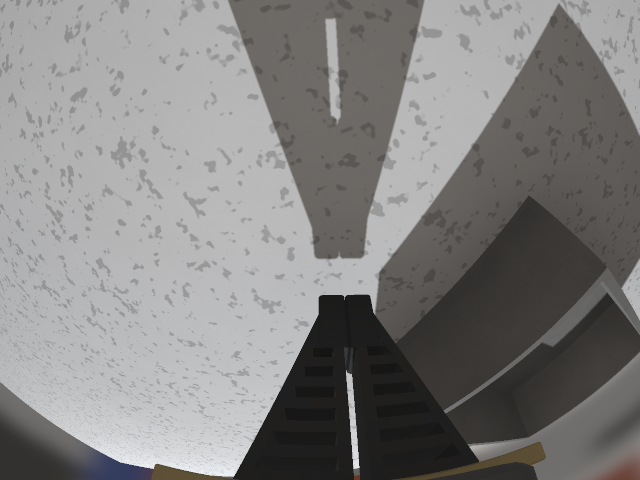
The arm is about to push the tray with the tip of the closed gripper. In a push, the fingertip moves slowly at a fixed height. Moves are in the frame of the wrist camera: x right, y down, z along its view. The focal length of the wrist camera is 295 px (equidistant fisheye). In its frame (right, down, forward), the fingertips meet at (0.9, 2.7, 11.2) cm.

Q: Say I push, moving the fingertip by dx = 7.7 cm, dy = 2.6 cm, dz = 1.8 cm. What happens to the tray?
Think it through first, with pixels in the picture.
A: The push goes from (343, 310) to (486, 342).
In the picture, it goes mostly right.
The center of mass is at (532, 353).
The push's line passes through the center of mass.
Pushing right, through the center of mass, slides it with almost no turn.
Answer: It slides along with almost no turn.
